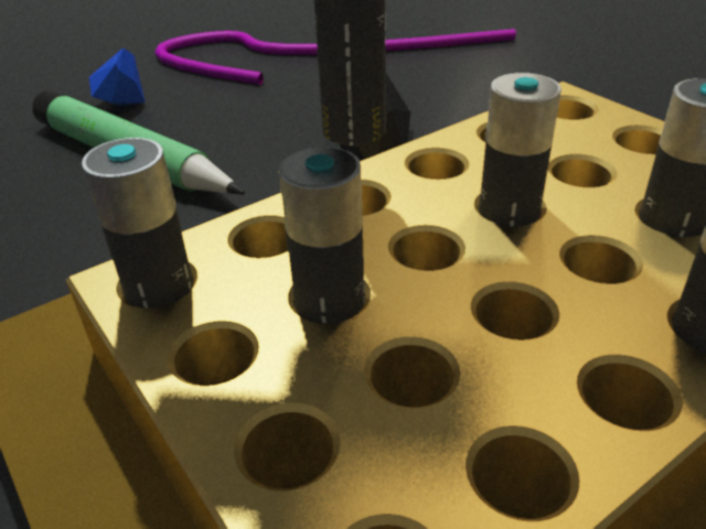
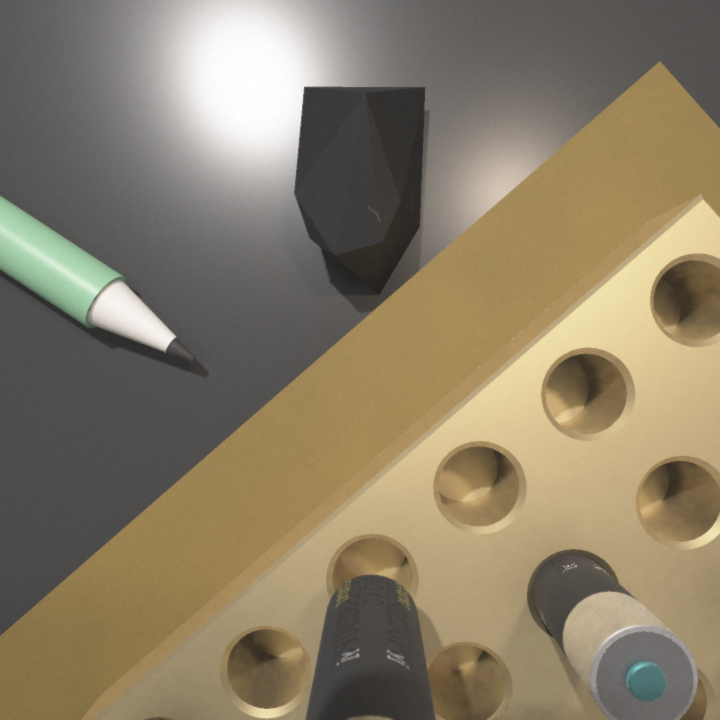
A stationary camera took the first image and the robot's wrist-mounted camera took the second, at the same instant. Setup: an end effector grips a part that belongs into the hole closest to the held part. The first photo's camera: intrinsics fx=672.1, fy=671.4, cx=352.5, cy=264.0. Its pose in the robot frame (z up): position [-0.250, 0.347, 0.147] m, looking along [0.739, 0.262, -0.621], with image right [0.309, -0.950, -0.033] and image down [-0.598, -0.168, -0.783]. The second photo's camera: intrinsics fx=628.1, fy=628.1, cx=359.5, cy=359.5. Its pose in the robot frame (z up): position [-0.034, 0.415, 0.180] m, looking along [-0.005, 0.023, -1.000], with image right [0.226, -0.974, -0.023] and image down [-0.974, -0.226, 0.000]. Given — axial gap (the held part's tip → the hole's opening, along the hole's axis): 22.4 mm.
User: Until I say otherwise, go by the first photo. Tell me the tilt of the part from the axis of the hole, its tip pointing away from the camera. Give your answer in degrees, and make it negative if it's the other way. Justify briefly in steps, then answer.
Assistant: If it were straight, the part would be seen about 63° from end-on
It's seen about 63° from end-on
Its rear end leans 63 - 63 = 0°
Final answer: 0
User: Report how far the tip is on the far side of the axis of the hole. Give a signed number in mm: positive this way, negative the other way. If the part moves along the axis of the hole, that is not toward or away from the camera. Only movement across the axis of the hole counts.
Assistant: 0.0
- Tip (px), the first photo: (354, 131)
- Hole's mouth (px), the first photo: (356, 196)
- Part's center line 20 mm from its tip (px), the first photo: (351, 64)
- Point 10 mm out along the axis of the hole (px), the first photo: (355, 168)
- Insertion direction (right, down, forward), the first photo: [0.03, 0.78, 0.62]
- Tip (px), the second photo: (371, 620)
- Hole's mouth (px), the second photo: (372, 580)
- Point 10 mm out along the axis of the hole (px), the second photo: (372, 596)
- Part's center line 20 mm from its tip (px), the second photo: (371, 670)
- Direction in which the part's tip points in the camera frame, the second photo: [0.02, 0.00, 1.00]
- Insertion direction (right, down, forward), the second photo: [0.02, 0.00, 1.00]
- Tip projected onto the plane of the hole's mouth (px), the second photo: (372, 580)
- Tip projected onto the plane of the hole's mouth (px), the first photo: (356, 196)
